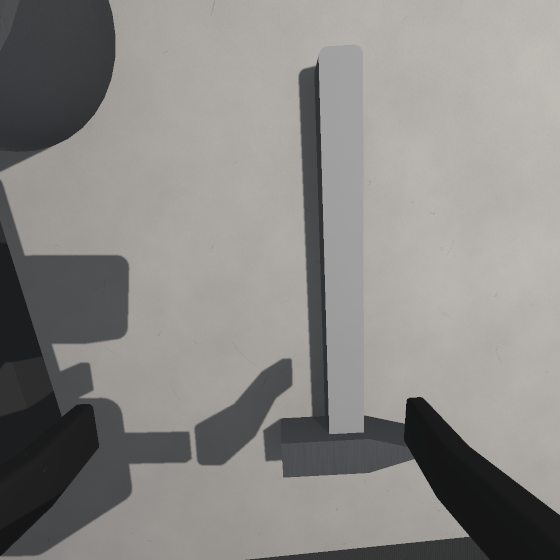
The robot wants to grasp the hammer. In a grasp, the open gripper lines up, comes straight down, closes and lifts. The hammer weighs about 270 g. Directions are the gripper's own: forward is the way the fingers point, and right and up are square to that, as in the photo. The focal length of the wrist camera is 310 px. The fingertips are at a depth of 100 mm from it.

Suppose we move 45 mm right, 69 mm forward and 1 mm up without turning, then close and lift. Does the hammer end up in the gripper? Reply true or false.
true

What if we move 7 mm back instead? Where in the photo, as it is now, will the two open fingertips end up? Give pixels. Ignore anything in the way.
(82, 444) and (414, 436)

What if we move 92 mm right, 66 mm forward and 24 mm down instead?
(340, 381) and (522, 378)

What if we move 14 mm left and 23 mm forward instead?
(95, 388) and (346, 383)

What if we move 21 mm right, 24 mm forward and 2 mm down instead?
(183, 391) and (432, 386)

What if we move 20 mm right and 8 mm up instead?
(155, 403) and (468, 396)

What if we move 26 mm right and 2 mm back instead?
(177, 428) and (490, 421)
